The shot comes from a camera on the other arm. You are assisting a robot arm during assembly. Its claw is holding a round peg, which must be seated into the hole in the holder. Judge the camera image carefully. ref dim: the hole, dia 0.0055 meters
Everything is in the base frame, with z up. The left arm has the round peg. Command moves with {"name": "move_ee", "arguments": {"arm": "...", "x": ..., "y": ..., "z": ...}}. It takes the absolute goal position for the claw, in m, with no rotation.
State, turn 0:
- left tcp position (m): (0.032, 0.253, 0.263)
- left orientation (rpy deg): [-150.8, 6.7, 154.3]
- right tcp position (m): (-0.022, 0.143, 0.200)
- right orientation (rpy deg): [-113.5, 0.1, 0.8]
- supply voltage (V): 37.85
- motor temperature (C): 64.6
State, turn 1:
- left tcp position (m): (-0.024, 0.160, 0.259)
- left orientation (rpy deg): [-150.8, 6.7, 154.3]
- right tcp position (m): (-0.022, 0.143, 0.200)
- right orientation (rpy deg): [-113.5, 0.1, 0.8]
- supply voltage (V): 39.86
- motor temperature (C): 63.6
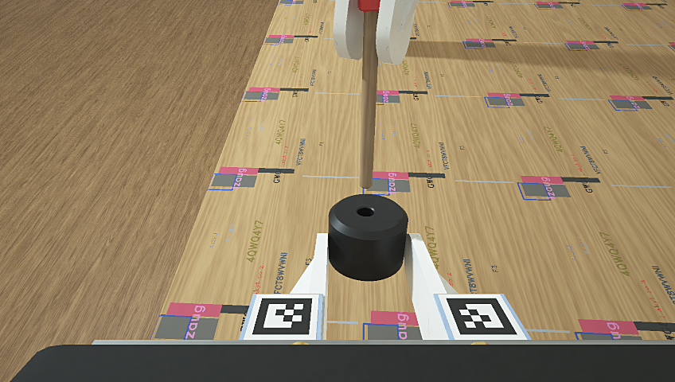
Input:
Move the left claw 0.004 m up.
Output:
{"name": "move_ee", "arguments": {"arm": "left", "x": -0.024, "y": 0.160, "z": 0.263}}

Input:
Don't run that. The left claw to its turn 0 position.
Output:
{"name": "move_ee", "arguments": {"arm": "left", "x": 0.032, "y": 0.253, "z": 0.263}}

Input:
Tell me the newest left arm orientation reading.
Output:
[-150.8, 6.7, 154.3]
